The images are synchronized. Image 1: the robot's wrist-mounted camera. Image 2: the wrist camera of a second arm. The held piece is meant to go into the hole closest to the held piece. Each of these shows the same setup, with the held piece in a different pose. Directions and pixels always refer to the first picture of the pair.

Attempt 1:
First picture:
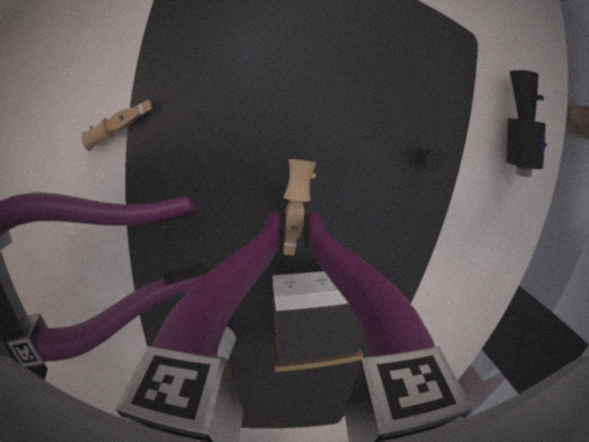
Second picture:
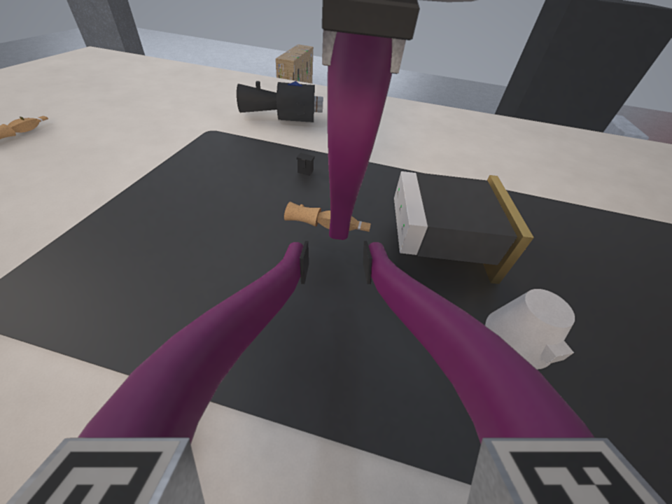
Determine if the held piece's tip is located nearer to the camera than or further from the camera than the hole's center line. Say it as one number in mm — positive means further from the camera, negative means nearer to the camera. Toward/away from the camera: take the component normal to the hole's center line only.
0.0

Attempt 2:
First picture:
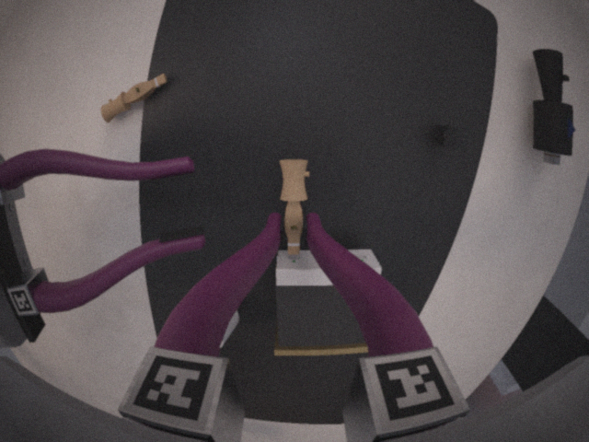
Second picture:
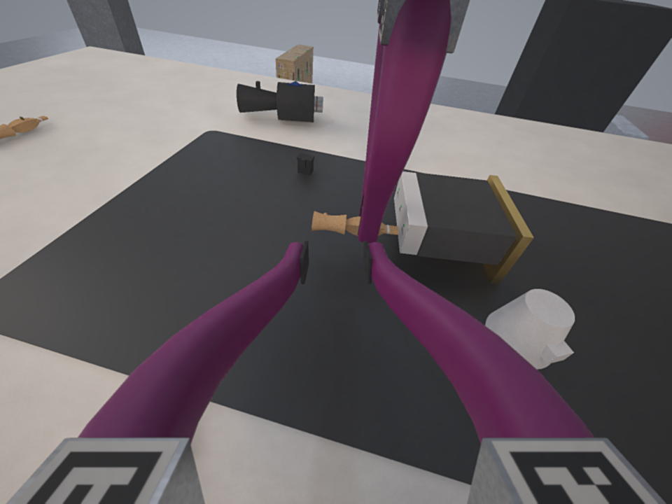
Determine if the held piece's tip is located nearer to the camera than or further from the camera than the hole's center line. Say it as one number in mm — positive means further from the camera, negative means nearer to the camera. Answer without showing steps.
0.0

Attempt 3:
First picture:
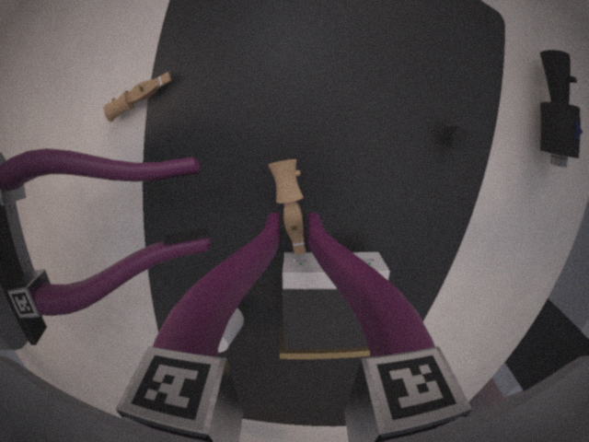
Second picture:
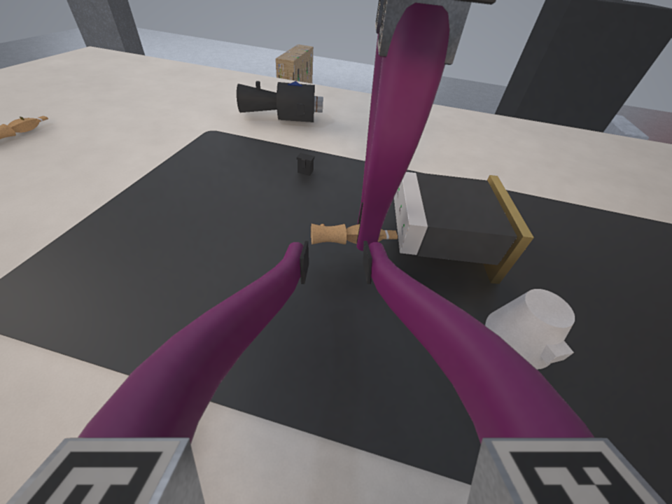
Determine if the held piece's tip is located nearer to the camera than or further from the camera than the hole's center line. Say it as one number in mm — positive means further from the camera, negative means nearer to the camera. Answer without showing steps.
+3.4

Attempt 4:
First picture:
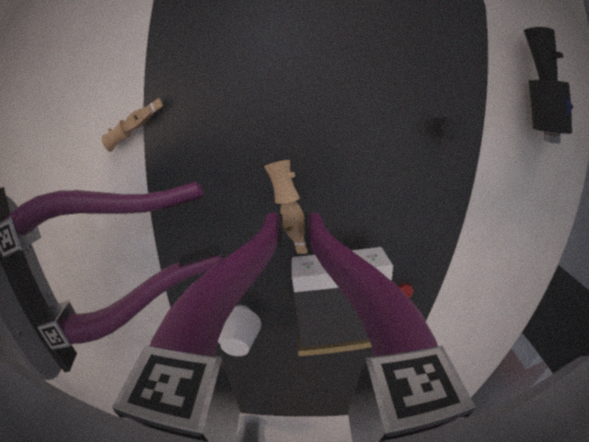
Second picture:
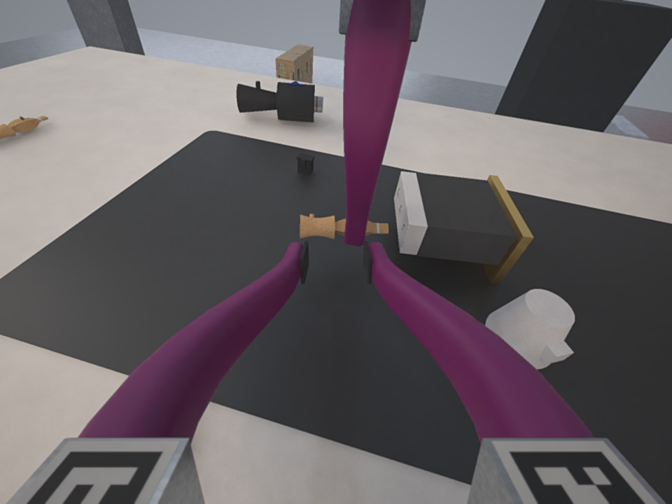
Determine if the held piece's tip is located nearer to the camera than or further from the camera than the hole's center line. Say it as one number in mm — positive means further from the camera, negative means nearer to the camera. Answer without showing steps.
-2.7

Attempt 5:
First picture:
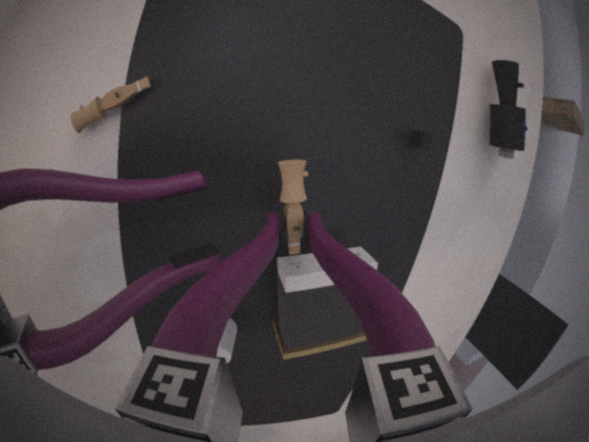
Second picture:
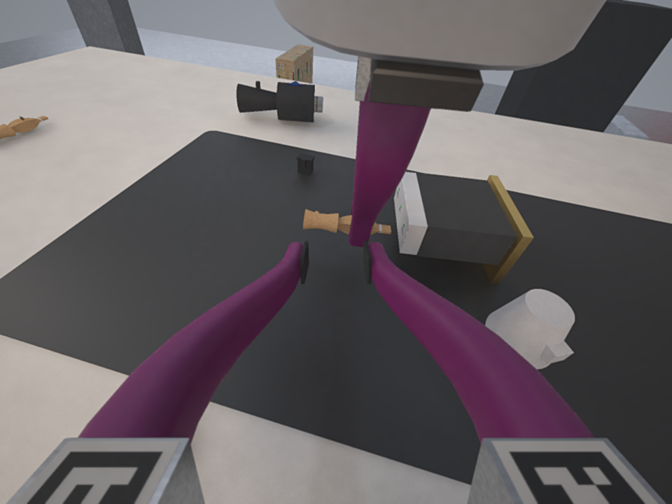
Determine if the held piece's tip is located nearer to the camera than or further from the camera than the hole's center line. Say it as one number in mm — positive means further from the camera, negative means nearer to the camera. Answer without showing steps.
-1.1

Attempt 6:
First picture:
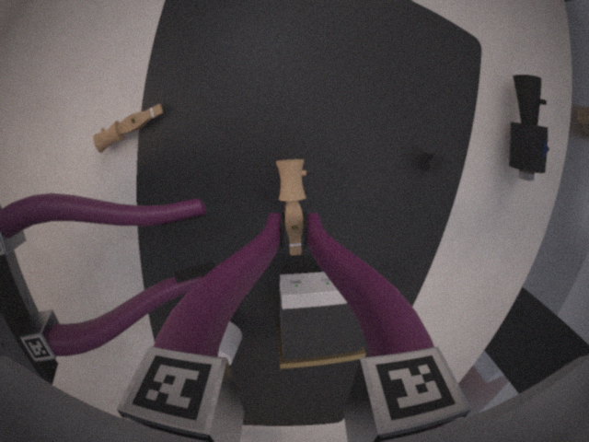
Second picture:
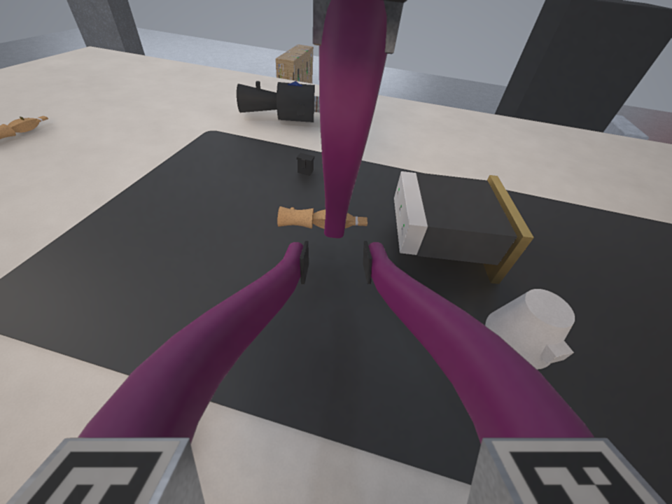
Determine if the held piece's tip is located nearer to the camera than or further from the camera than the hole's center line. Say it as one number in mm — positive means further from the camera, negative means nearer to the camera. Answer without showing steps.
-4.6
